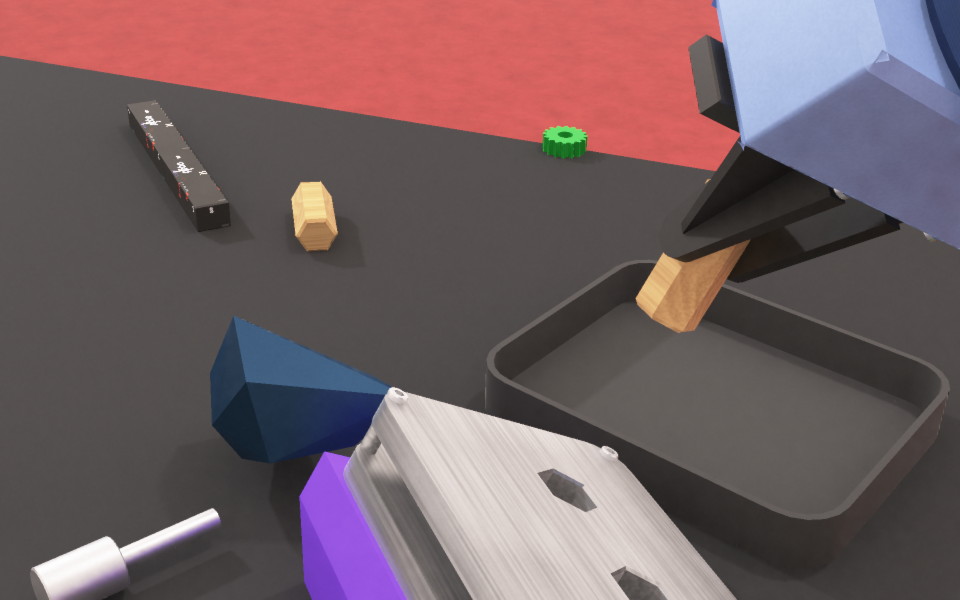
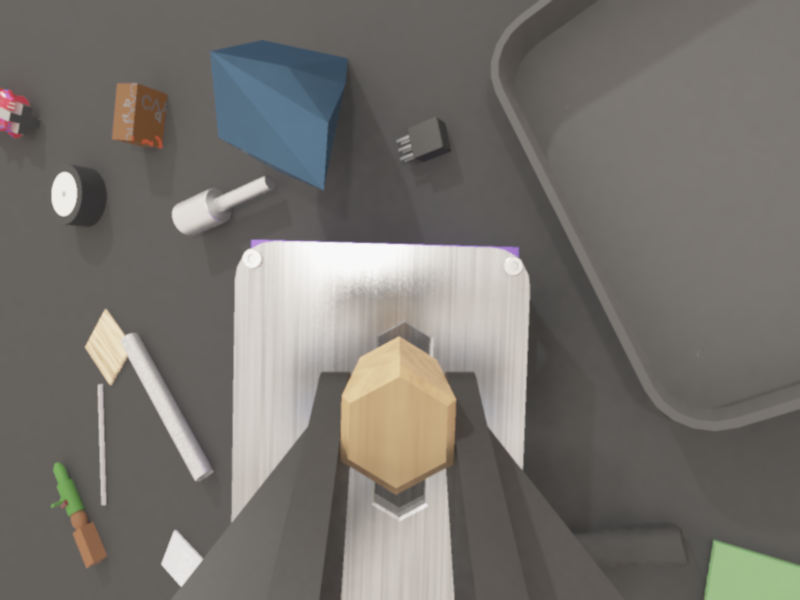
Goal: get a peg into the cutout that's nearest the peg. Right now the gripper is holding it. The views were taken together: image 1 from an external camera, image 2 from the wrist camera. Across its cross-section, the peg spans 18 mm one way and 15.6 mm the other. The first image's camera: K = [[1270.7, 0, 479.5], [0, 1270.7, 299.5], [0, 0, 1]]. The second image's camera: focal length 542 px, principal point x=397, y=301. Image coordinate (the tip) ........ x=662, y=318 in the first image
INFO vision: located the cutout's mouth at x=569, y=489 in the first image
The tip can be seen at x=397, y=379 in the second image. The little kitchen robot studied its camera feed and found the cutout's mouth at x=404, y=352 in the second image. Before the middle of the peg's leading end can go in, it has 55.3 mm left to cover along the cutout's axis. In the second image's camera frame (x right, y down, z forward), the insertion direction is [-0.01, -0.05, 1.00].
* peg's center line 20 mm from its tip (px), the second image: x=397, y=401
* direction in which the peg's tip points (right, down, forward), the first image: [-0.47, 0.84, 0.27]
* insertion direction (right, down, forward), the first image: [-0.48, 0.83, 0.27]
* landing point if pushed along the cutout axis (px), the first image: x=559, y=483
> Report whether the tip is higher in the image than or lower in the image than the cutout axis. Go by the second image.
higher
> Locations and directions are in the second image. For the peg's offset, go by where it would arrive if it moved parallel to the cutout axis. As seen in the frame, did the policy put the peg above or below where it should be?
Above
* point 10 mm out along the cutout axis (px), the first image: x=587, y=461
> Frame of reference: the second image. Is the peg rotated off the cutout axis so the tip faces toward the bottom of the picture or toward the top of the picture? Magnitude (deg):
0.2° down
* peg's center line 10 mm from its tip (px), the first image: x=682, y=286
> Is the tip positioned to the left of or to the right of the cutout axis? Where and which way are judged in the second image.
left
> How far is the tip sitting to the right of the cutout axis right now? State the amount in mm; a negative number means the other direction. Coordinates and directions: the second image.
-2
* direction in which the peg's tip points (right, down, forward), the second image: [0.00, -0.04, 1.00]
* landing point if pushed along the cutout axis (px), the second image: x=396, y=345
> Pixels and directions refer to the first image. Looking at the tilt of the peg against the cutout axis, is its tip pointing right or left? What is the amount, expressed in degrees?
0.4° right
